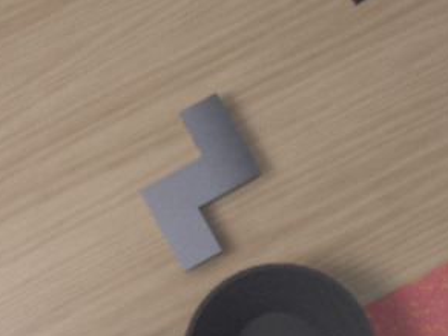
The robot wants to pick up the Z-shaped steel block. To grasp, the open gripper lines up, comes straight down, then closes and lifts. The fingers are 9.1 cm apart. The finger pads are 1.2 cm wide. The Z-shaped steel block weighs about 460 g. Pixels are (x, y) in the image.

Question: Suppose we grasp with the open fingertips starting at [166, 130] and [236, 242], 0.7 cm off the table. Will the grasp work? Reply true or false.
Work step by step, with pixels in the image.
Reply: Way in: clear.
The fingers overlap it by 0.6 cm from their tips.
Width at the pads: 2.9 cm
Once gripped, the pads press on it head-on.
Weight: about 460 g
Center of mass: [200, 183], 0.1 cm horizontally from the middle of where it's gripped
The pads can hold that.
Answer: true
